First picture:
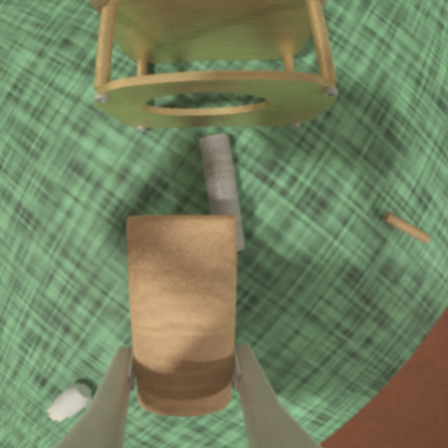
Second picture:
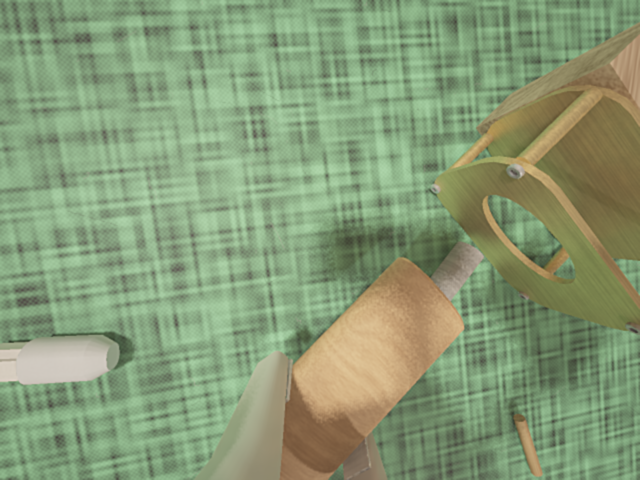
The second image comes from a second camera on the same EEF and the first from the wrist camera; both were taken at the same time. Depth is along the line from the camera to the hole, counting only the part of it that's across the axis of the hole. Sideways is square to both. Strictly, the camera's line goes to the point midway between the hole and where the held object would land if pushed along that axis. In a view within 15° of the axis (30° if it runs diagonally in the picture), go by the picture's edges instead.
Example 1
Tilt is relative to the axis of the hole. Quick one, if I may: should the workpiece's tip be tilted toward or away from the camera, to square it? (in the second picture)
Toward
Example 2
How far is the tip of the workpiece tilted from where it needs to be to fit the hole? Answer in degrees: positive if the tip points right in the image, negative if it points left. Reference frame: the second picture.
-2°
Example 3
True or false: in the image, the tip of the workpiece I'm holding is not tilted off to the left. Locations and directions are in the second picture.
False
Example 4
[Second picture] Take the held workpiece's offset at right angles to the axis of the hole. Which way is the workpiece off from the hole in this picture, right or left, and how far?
Left, 10.1 mm
